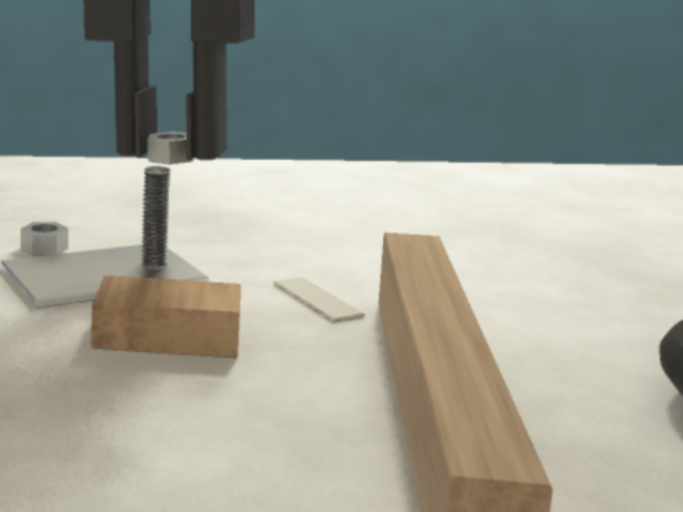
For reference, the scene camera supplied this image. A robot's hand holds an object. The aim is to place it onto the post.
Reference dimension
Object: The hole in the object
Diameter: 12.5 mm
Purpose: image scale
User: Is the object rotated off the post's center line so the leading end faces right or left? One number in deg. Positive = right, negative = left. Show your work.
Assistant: Leading end at [171, 159]
10 mm back along its center line: [171, 136]
If it were straight, that would be at [172, 136]
The difference has a component of 1.1 px left
At about 2.33 px/mm, that's 1.1 / 2.33 = 0.5 mm
Its rear end leans asin(0.5 / 10) = 3° that way, so its leading end points right
Answer: +3
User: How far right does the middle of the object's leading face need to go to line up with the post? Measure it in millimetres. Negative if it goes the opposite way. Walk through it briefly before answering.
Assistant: Leading end at [171, 159], post at [157, 168]
Gap along the axis ≈ 4.1 mm
Pushed straight on, it lands at [171, 168]
Its miss has a component of 13.9 px right
Scale that way ≈ 2.32 px/mm
Offset = 13.9 / 2.32 = 6.0 mm
Answer: -6.0
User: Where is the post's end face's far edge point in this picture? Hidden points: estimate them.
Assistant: [157, 165]
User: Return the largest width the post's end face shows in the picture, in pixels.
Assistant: 27
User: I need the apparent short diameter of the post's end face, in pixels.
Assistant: 7
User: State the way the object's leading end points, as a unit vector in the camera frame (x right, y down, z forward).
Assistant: [0.01, 0.99, 0.16]
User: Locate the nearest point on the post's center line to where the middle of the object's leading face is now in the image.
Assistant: [157, 159]
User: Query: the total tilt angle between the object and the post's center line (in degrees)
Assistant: 3
